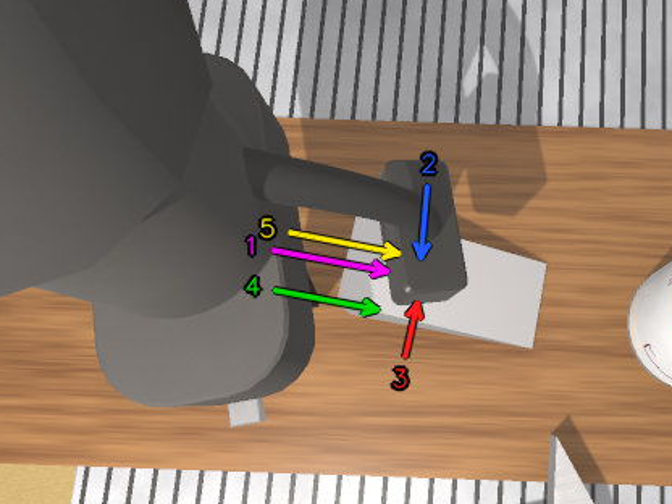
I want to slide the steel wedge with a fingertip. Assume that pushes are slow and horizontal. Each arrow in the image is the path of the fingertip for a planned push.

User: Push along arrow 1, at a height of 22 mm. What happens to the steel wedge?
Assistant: It slides along with almost no turn.
